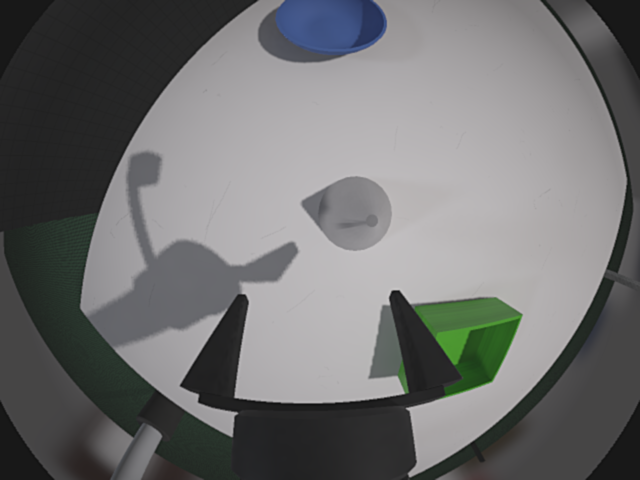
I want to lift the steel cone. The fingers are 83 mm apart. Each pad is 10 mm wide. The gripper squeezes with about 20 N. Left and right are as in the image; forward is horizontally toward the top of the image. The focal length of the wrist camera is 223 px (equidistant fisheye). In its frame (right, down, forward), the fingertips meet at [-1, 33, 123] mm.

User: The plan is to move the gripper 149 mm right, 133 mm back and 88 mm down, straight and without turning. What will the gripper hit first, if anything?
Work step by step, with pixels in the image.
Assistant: Path of the gripper's tip: [318, 298] to [433, 353]
Height above the table: 83 mm to -6 mm
After 81 mm, a finger hits the tray at [437, 333].
Answer: The tray

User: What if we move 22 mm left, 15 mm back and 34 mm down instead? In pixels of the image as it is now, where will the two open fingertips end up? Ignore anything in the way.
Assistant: [235, 295] and [344, 295]

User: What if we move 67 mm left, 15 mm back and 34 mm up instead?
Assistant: [135, 333] and [265, 354]

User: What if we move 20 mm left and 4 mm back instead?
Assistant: [217, 301] and [355, 301]

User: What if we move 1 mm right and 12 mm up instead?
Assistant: [243, 307] and [398, 303]
